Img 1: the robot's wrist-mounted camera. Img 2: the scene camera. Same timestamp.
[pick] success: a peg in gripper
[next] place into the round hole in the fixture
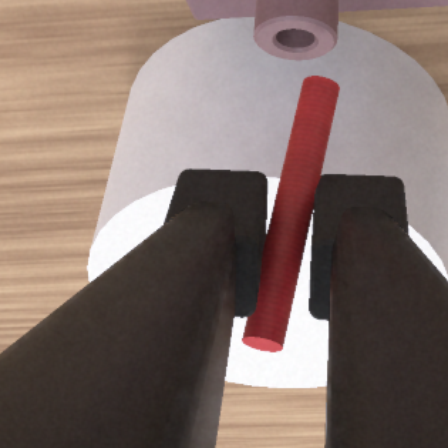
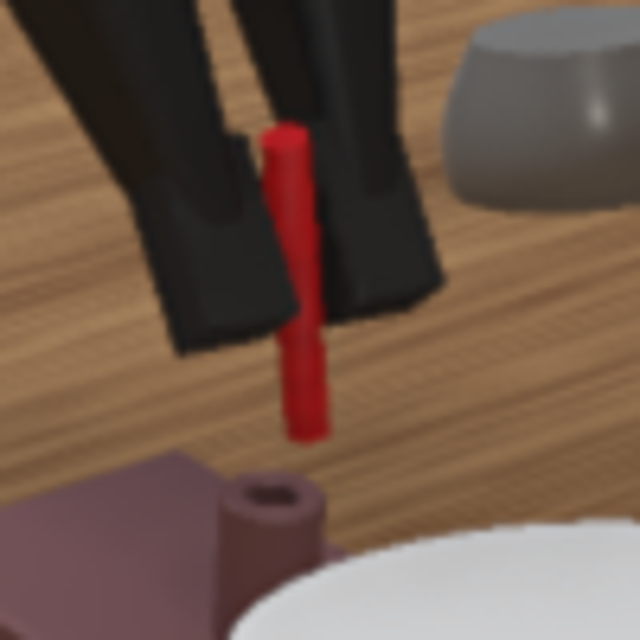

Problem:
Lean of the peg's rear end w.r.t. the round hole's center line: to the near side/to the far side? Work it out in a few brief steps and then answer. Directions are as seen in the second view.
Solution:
If it were straight, the peg would be seen about 63° from end-on
It's seen about 58° from end-on
Its rear end leans 63 - 58 = 5° to the near side, so its leading end points to the far side
Answer: Near side

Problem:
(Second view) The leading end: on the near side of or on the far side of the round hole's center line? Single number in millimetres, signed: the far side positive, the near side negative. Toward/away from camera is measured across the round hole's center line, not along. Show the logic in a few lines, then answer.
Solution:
The second view: leading end at [307, 431], round hole at [273, 493]
The first view: leading end at [321, 85], round hole at [295, 40]
Let g be the gap along the axis, d the offset away from the second view's camera, and s the offset to the right in the second view
s ≈ 2.8 mm
In the second view it looks 5.9 mm out along the axis: 0.88 g + 0.47 d = 5.9
In the first view it looks 5.0 mm out along the axis: 0.86 g - 0.44 d + 0.25 s = 5.0
Solving: g = 5.8 mm, d = 1.6 mm
Answer: +1.6

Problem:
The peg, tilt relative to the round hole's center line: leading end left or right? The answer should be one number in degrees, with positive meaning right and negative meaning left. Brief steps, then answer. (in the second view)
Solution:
Leading end at [307, 431]
30 mm back along its center line: [284, 146]
If it were straight, that would be at [328, 133]
The difference has a component of 43.1 px left
At about 11.21 px/mm, that's 43.1 / 11.21 = 3.8 mm
Its rear end leans asin(3.8 / 30) = 7° that way, so its leading end points right
Answer: +7
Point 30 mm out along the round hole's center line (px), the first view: [280, 284]
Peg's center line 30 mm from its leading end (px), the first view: [264, 336]
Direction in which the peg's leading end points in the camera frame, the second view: [0.03, 0.79, 0.62]
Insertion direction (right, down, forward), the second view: [-0.10, 0.84, 0.54]
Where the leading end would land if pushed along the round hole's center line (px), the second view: [304, 486]
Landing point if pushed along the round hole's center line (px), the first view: [323, 42]
